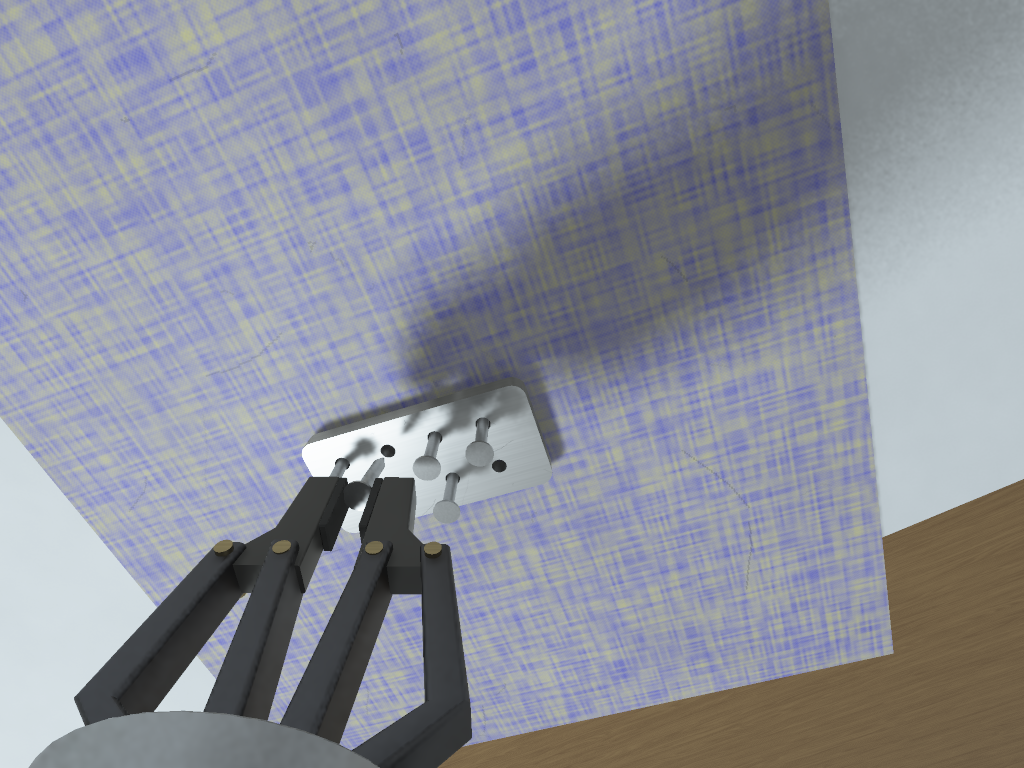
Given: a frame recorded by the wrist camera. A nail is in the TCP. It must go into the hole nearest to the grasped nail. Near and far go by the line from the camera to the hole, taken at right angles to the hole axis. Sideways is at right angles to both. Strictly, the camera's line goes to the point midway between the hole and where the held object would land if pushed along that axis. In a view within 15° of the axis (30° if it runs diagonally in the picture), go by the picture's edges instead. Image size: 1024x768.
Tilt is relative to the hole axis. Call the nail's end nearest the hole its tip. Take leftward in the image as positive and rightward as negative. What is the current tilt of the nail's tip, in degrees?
-5°
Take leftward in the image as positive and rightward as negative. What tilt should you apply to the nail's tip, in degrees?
5°
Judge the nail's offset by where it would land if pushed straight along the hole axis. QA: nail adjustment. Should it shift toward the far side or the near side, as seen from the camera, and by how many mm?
Far side, 3.2 mm
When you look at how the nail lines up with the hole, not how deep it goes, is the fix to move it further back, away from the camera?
Yes
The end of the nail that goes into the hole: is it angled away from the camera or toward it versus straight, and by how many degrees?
Away from the camera, 9°
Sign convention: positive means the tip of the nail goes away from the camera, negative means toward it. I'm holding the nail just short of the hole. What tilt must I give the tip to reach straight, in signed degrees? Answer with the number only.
-9
